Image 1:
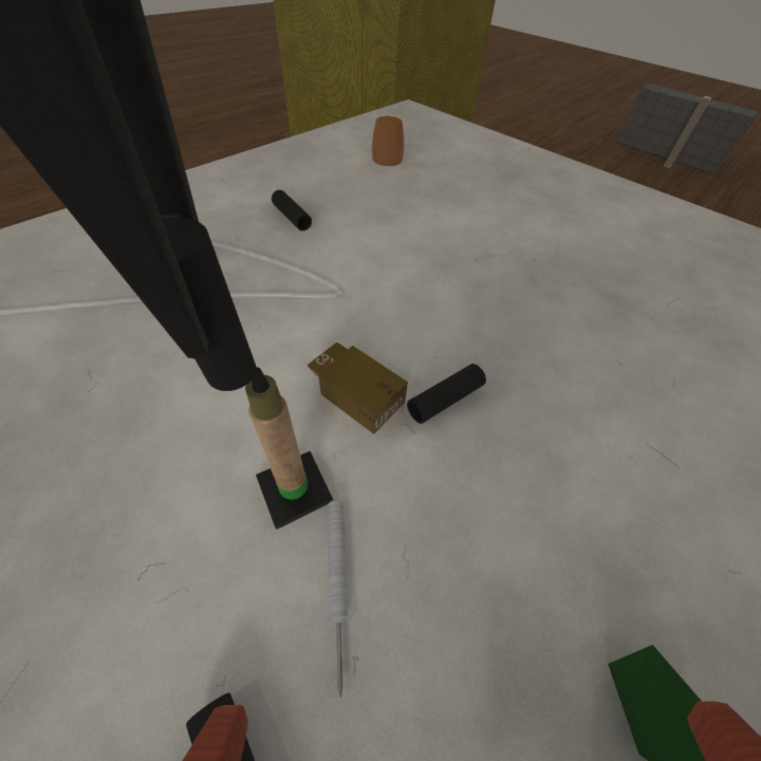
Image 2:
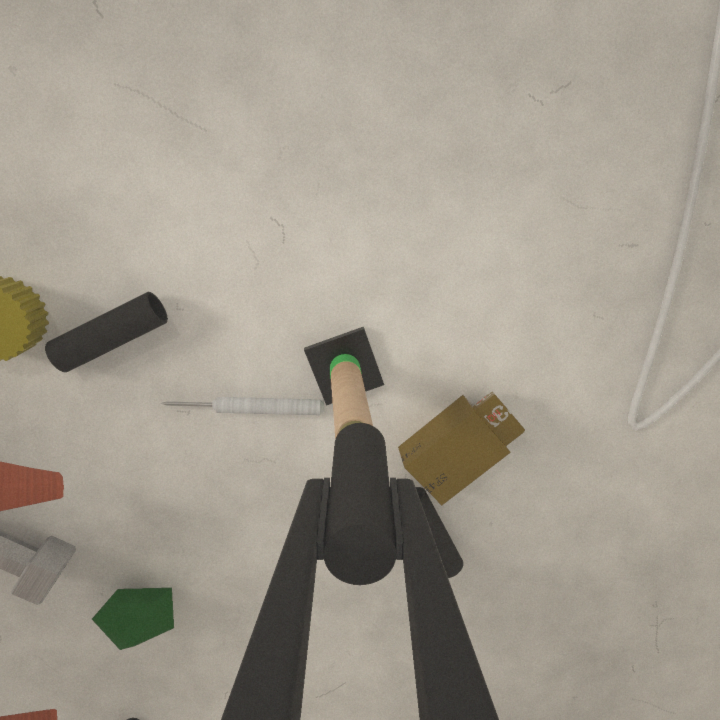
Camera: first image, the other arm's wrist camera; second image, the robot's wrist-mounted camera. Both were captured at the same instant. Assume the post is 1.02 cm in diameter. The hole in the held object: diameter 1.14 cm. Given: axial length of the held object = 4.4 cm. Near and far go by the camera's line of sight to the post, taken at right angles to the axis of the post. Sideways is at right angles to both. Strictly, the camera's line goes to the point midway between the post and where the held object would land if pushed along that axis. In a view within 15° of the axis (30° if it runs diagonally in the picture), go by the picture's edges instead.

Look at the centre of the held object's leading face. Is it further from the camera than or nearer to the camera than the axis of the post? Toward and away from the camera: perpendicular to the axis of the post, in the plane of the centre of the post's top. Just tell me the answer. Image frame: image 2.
Nearer
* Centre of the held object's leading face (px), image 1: x=231, y=371
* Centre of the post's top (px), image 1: x=255, y=370
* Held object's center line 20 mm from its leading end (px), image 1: x=209, y=324
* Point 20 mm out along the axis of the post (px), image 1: x=239, y=319
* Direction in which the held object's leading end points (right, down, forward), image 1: [-0.06, 0.57, 0.82]
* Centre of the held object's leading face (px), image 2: x=359, y=445
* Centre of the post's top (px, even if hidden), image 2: x=359, y=465
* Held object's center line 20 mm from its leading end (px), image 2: x=359, y=485
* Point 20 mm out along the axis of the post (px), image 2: x=365, y=508
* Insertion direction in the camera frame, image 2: [-0.08, -0.32, 0.95]
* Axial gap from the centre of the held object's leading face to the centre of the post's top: 1 mm
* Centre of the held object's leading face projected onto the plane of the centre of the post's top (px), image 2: x=359, y=444
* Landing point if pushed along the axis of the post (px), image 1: x=232, y=372
